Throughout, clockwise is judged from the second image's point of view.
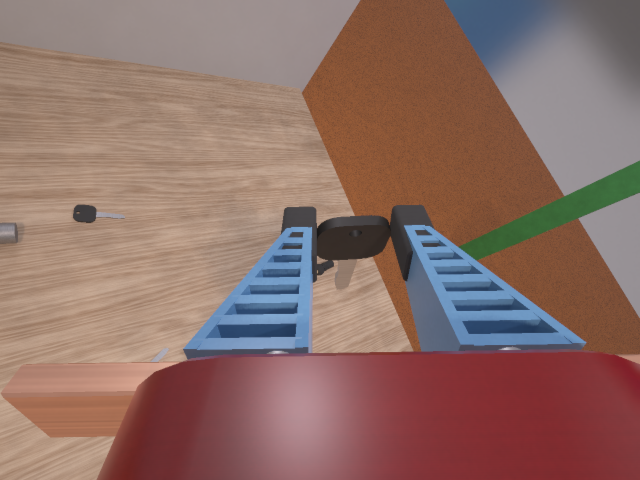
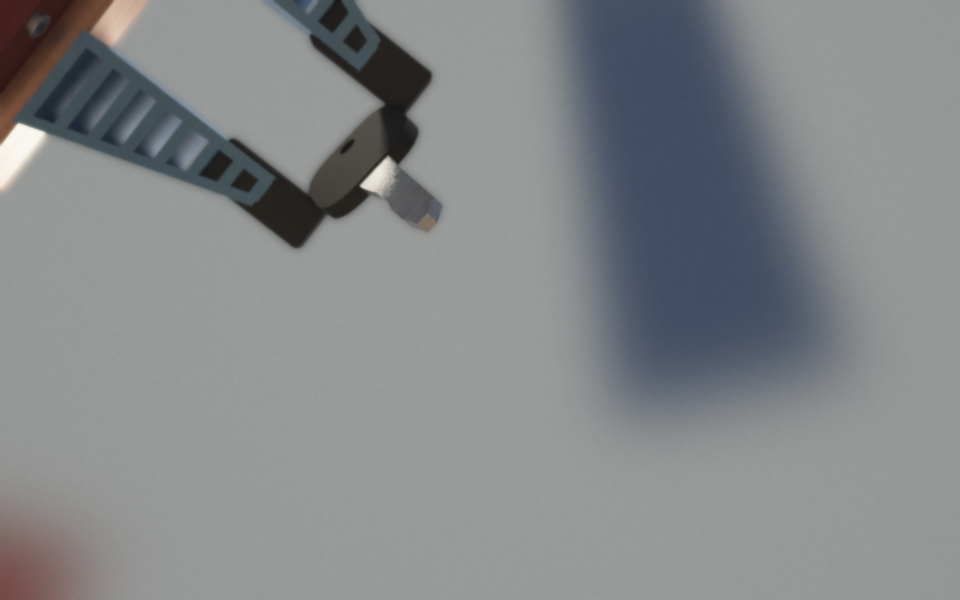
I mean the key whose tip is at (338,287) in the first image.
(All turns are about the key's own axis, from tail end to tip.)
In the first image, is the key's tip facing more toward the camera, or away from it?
Away

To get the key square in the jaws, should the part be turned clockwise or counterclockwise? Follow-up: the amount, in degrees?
Counterclockwise, 4°
